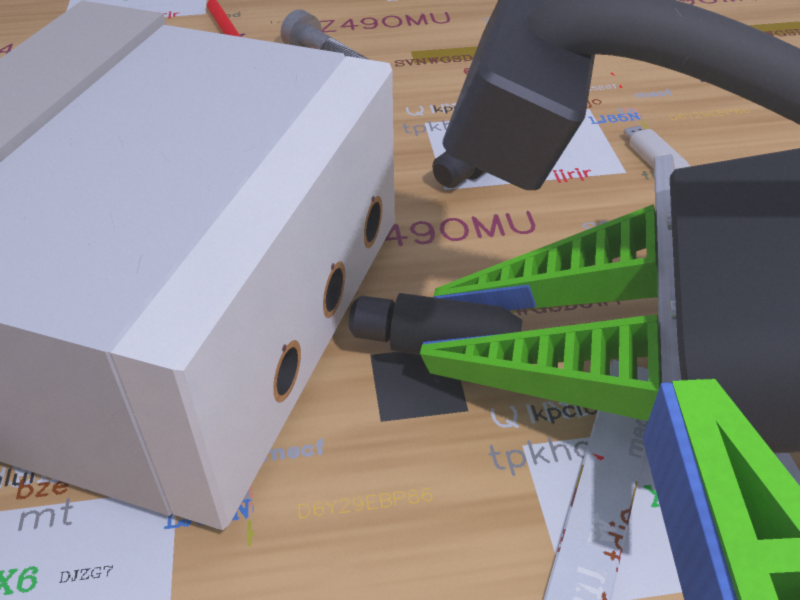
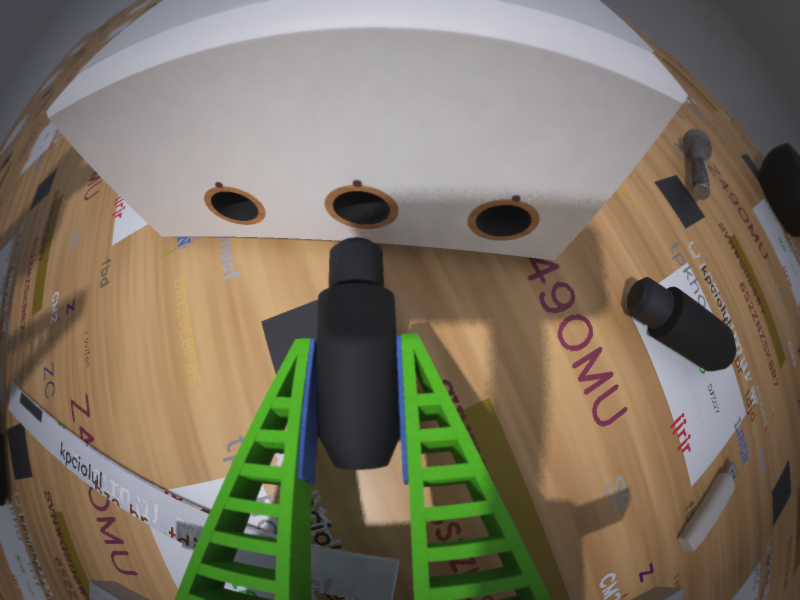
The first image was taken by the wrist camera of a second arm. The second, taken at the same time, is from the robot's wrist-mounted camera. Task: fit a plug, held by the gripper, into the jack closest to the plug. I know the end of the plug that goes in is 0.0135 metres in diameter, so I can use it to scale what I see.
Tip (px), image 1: (352, 315)
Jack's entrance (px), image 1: (334, 289)
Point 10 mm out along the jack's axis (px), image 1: (364, 296)
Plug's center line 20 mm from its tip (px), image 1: (414, 324)
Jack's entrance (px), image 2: (361, 208)
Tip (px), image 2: (356, 246)
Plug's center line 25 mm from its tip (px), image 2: (356, 343)
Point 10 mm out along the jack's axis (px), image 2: (355, 244)
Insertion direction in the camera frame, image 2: [0.09, -0.93, 0.35]
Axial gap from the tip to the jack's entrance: 6.0 mm
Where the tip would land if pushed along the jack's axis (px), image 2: (359, 227)
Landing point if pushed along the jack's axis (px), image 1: (334, 311)
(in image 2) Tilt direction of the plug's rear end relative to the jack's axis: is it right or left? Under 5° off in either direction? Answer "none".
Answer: Right
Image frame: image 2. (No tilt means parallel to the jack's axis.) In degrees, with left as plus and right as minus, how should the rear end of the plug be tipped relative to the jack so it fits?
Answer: +8°
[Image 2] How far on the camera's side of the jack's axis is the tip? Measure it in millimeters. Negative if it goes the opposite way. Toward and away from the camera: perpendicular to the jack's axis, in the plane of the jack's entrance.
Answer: -8.4
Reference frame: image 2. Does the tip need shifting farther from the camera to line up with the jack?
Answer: No
